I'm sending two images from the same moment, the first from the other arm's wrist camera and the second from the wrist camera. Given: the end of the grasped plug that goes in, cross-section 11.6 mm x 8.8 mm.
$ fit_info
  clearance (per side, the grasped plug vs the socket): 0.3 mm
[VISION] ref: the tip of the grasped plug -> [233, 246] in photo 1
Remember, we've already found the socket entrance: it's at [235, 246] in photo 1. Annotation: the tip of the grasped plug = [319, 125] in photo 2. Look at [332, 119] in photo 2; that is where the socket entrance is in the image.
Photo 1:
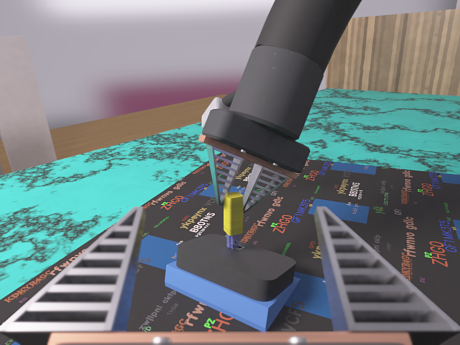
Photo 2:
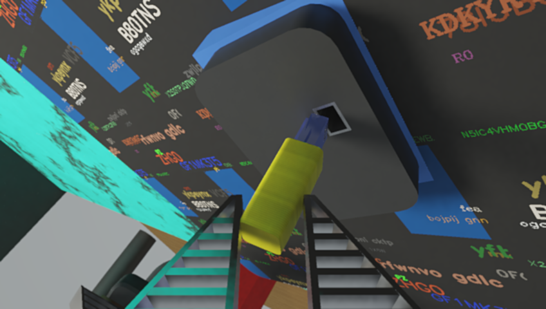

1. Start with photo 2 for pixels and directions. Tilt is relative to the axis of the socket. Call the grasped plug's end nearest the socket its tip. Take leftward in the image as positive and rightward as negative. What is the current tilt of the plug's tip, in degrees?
-9°
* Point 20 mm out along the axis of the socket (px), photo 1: [238, 225]
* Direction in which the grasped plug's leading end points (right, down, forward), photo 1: [0.00, 0.96, 0.30]
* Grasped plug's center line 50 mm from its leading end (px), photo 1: [233, 196]

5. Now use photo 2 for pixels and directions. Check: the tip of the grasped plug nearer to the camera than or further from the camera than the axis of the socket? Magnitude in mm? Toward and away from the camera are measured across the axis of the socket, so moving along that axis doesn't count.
Further, 3.3 mm

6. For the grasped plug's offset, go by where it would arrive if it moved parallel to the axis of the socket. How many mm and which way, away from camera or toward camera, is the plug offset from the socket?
3.3 mm away from the camera.
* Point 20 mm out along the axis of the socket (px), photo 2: [322, 156]

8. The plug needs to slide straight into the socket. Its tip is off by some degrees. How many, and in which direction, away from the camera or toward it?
8 degrees, toward the camera.

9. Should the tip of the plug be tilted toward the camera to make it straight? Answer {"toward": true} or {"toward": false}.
{"toward": false}
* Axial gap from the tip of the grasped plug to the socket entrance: 1.3 mm
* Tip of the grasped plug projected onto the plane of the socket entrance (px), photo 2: [320, 123]

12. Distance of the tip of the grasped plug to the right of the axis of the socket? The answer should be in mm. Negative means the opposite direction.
-3.9

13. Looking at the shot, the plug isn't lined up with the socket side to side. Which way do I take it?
Right

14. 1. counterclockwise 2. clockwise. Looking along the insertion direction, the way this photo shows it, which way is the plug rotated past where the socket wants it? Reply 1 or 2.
2

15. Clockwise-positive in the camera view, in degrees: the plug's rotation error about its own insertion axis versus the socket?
32°
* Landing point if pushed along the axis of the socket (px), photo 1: [233, 247]
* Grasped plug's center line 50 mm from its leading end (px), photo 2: [262, 234]

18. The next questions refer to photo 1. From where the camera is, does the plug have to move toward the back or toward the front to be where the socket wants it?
back

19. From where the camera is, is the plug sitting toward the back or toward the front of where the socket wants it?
front
